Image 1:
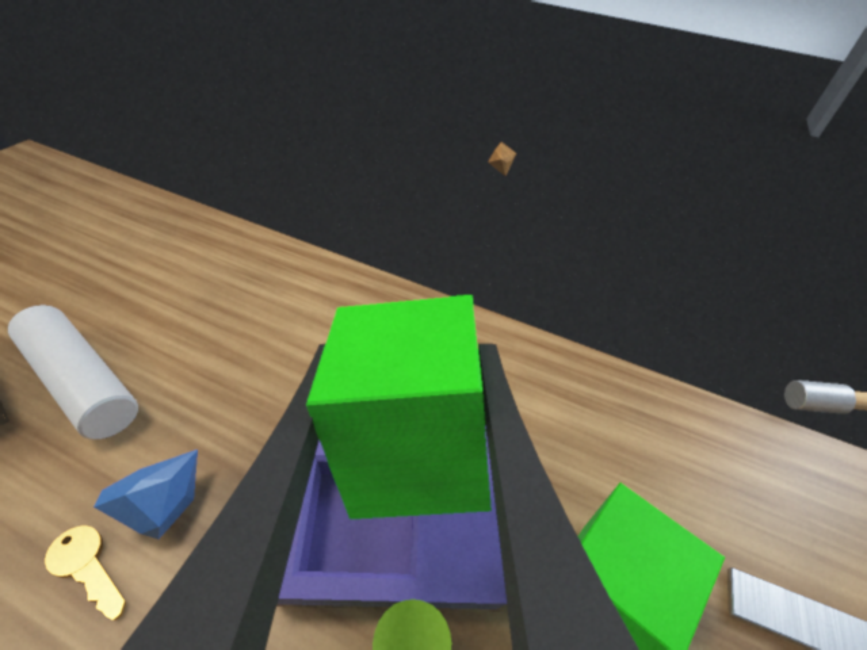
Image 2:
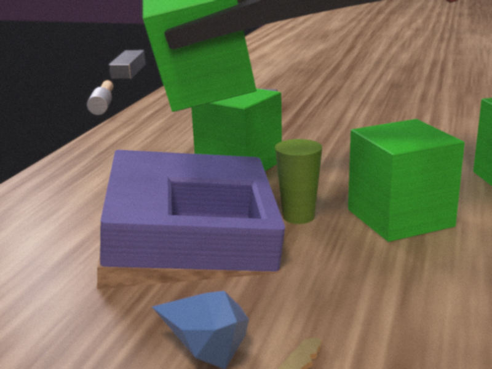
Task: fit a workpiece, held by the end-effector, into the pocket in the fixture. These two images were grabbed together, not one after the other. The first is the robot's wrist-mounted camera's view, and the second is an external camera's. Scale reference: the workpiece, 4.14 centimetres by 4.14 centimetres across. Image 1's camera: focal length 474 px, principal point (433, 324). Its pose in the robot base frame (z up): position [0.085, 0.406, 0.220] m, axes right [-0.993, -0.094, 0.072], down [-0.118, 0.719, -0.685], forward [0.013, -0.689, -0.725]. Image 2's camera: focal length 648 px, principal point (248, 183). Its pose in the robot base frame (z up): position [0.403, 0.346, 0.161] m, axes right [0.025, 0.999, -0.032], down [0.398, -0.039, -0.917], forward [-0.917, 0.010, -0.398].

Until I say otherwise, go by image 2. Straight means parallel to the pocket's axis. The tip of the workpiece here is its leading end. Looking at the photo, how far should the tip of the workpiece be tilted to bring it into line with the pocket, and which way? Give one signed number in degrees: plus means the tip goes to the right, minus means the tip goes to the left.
-17.3°
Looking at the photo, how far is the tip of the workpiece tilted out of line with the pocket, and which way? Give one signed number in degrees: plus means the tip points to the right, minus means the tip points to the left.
17.3°
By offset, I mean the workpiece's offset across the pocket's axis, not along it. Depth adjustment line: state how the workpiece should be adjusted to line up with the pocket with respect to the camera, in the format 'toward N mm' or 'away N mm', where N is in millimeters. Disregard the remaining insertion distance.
toward 22 mm
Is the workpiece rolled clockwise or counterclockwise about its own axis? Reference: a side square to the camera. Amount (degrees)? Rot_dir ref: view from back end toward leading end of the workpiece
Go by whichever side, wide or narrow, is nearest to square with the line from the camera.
clockwise, 1.4°
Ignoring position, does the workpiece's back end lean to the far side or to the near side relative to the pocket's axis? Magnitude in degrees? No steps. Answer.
near side, 13.0°
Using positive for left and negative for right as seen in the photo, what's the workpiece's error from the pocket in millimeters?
+7 mm
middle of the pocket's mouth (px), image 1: (360, 513)
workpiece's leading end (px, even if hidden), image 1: (422, 458)
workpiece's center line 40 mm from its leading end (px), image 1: (403, 365)
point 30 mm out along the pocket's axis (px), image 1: (356, 490)
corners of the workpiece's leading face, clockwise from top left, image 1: (369, 417), (479, 409), (489, 510), (352, 518)
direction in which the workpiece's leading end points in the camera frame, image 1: [0.12, 0.81, 0.58]
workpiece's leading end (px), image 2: (210, 83)
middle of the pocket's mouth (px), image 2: (214, 196)
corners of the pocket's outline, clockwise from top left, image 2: (171, 177), (251, 181), (262, 216), (172, 213)
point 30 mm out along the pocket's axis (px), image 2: (219, 139)
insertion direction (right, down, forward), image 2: [-0.10, 0.92, 0.38]
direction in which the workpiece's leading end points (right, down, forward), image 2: [0.20, 0.80, 0.57]
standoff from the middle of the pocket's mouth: 0.052 m
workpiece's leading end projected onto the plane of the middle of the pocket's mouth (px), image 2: (203, 178)
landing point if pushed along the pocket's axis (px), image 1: (415, 503)
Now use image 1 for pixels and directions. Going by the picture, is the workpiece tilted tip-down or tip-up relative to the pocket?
tip-down
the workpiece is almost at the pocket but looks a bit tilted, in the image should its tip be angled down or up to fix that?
its tip should be angled up.
